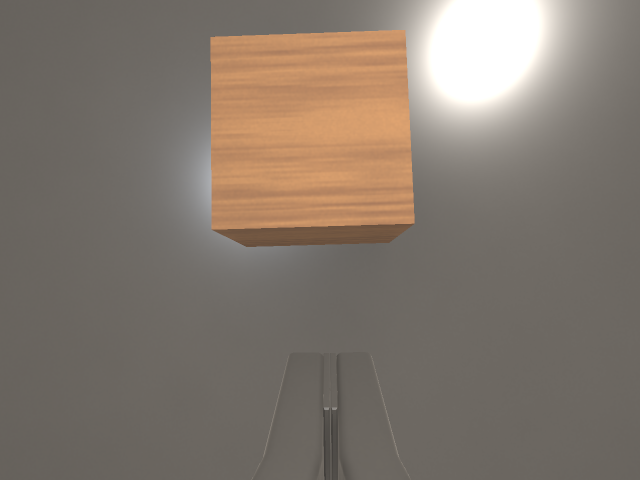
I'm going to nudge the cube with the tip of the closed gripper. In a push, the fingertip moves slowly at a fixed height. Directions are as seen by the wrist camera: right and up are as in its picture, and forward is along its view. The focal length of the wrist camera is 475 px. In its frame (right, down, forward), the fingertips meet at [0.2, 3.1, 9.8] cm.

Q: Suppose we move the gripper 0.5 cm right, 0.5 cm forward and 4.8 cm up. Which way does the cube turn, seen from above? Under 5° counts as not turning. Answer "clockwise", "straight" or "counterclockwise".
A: counterclockwise
